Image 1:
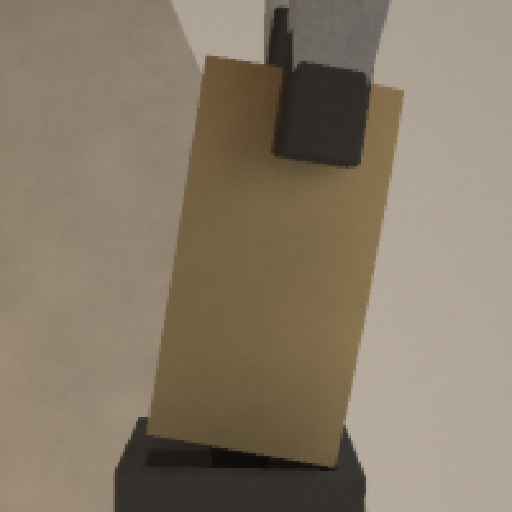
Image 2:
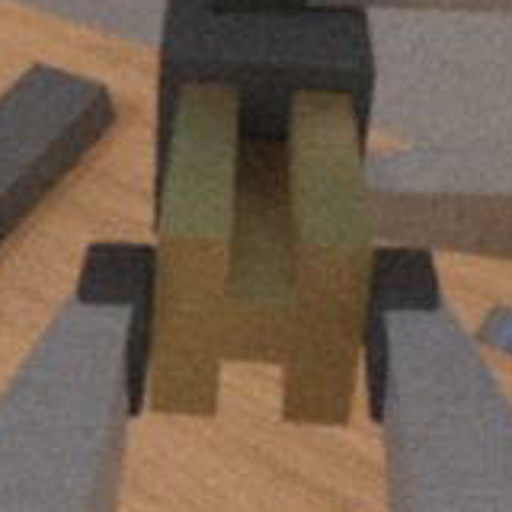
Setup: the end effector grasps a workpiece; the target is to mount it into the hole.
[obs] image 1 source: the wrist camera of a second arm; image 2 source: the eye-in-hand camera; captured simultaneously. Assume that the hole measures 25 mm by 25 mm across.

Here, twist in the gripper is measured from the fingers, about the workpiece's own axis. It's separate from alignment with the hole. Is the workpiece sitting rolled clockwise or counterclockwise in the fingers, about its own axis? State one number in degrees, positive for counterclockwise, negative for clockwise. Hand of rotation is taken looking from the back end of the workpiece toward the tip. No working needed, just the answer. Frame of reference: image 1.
-4
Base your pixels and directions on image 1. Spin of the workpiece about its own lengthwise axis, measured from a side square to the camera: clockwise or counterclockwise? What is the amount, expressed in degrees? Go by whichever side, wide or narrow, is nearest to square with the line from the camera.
Counterclockwise, 2 degrees
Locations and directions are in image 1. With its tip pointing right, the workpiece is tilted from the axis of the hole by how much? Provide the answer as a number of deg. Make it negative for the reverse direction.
-9
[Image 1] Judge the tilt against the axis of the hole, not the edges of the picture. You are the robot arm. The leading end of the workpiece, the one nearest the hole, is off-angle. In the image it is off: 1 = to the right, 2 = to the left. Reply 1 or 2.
2
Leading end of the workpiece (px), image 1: (241, 429)
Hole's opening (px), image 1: (240, 444)
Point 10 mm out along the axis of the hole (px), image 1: (241, 373)
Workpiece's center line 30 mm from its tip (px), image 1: (278, 215)
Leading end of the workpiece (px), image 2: (259, 163)
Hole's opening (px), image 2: (259, 155)
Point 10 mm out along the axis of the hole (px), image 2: (259, 193)
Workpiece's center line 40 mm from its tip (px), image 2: (257, 298)
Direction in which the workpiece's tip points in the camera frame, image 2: [0.10, -0.46, 0.88]
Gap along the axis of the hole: 2 mm
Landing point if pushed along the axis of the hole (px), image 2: (259, 155)
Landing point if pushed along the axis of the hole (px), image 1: (241, 444)
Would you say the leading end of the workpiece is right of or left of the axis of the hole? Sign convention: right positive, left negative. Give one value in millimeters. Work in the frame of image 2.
0
